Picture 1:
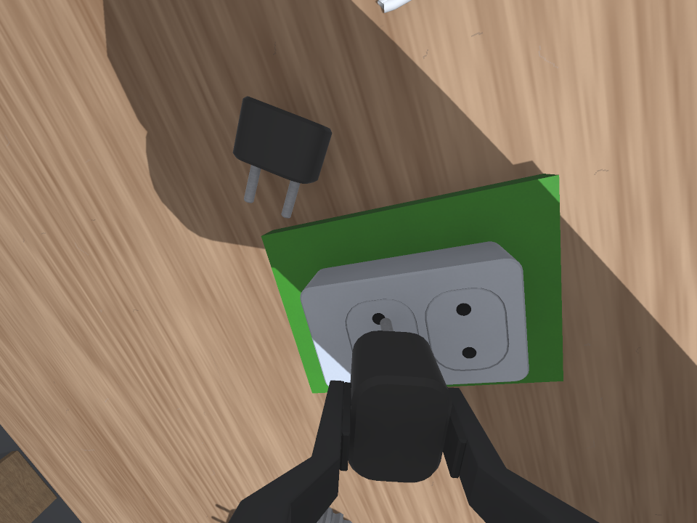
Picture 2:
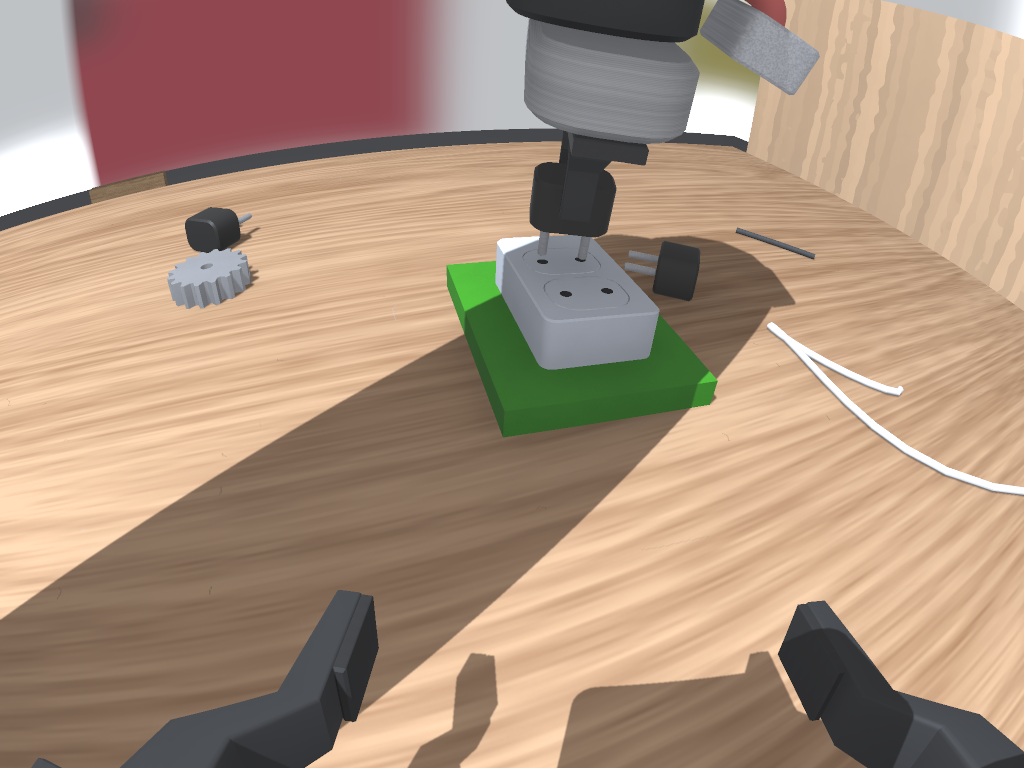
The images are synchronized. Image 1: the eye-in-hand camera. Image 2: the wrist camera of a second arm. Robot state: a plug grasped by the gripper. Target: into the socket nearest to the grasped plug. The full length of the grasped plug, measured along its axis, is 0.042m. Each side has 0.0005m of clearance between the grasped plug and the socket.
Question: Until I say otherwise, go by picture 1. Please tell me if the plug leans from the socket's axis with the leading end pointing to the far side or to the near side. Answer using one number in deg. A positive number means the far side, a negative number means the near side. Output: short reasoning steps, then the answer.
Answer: Leading end at (383, 343)
30 mm back along its center line: (392, 400)
If it were straight, that would be at (376, 402)
The difference has a component of 3.4 px to the near side
At about 2.6 px/mm, that's 3.4 / 2.6 = 1.3 mm
Its rear end leans asin(1.3 / 30) = 2° that way, so its leading end points to the far side
Answer: 2
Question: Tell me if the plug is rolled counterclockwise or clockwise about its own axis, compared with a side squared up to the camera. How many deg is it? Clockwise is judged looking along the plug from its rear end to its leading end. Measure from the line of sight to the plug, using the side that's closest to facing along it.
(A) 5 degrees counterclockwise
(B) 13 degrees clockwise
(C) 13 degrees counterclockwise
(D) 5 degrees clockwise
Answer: B
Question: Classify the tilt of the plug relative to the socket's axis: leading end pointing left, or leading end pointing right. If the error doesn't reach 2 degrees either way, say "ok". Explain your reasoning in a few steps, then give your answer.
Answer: Leading end at (383, 343)
30 mm back along its center line: (392, 400)
If it were straight, that would be at (376, 402)
The difference has a component of 16.2 px right
At about 3.4 px/mm, that's 16.2 / 3.4 = 4.8 mm
Its rear end leans asin(4.8 / 30) = 9° that way, so its leading end points left
Answer: Left
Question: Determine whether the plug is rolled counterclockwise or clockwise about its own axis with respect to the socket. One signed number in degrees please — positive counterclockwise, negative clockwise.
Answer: -16
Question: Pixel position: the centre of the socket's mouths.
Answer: (383, 339)
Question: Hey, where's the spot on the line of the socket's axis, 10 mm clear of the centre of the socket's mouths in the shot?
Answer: (381, 354)
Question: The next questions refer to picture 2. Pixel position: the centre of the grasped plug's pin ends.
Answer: (561, 255)
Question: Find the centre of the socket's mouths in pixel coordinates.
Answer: (561, 260)
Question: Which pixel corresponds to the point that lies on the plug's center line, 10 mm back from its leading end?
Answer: (565, 237)
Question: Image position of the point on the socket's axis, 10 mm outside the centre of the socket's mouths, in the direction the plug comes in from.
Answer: (563, 241)
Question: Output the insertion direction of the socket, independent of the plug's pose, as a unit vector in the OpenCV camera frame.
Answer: [-0.05, 0.79, 0.61]
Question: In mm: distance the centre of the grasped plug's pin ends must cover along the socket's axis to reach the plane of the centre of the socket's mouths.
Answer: 2.6 mm
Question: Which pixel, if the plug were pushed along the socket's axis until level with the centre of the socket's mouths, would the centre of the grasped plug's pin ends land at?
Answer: (561, 260)
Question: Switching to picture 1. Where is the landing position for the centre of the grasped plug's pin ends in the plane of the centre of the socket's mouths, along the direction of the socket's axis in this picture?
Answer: (383, 339)
